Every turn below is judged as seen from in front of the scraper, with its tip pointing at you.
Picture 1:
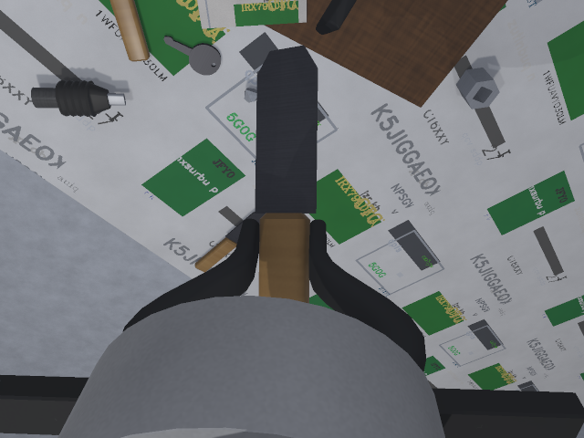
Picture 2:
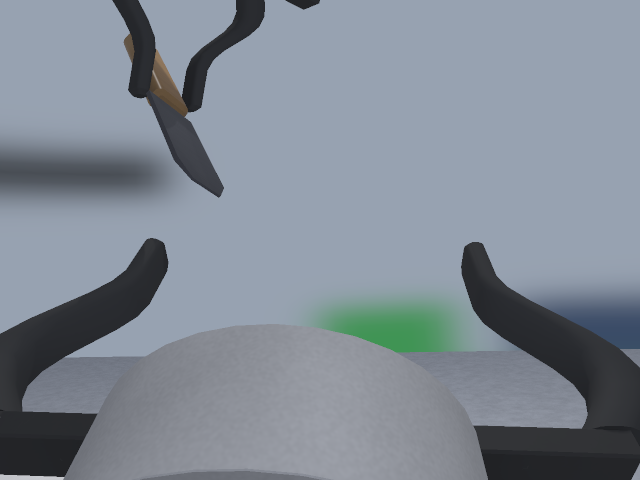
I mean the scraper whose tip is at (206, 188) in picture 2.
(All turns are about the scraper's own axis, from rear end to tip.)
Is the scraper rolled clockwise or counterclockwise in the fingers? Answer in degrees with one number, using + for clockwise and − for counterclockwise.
+22

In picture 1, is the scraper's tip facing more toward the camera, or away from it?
away
